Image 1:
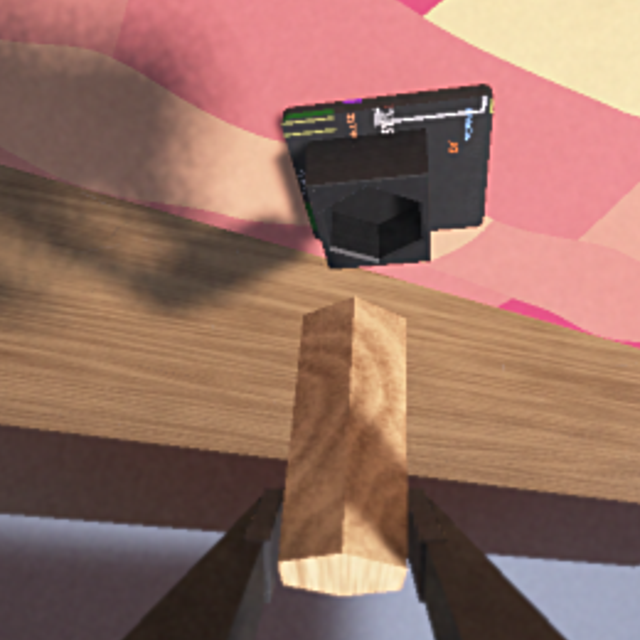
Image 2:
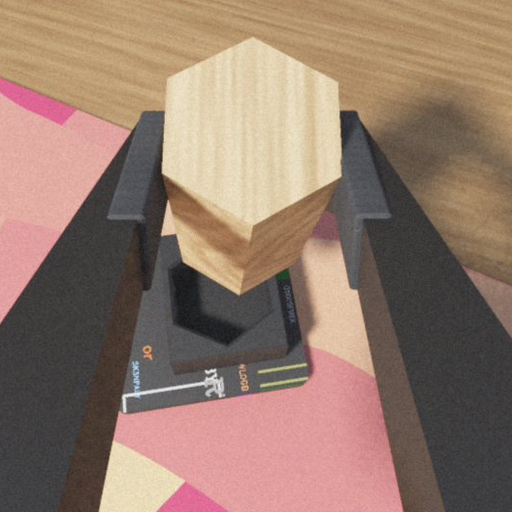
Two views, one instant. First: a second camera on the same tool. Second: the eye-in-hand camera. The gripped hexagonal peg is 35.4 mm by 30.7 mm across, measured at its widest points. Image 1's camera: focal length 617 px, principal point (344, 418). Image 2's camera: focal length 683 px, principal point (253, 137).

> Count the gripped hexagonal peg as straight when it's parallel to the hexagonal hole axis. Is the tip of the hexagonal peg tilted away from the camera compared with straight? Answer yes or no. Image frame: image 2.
yes
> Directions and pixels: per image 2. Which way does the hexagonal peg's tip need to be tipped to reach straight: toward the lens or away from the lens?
Toward the lens, by 8.5°.
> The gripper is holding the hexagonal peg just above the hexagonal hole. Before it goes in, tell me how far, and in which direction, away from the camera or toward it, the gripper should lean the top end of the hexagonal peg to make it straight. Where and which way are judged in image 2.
8.5 degrees, away from the camera
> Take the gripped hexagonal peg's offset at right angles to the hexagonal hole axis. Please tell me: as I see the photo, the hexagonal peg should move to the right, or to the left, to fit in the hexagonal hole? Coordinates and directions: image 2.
To the left
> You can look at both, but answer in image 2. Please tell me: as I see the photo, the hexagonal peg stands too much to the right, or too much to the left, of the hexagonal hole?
Too much to the right
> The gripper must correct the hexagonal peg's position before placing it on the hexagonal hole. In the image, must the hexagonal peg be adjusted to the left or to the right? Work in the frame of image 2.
To the left
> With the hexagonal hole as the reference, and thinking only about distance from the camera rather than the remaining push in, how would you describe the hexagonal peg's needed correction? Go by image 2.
Closer to the camera
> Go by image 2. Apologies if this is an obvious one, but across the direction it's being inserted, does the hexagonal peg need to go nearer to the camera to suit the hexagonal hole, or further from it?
nearer
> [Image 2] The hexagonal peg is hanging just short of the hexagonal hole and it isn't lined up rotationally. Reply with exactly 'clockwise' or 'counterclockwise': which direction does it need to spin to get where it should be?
counterclockwise
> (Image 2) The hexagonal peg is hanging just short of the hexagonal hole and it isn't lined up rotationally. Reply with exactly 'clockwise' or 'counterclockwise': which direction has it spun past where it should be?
clockwise
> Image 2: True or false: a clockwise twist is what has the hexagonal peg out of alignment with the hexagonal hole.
True
